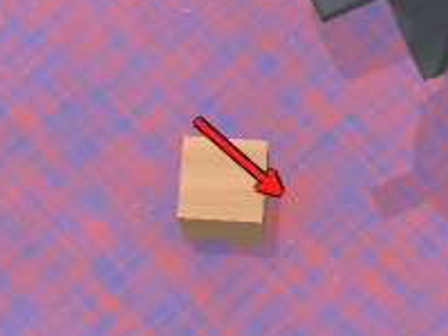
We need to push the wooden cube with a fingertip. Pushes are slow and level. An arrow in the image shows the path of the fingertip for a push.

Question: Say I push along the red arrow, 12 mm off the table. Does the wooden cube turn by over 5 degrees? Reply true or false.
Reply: true
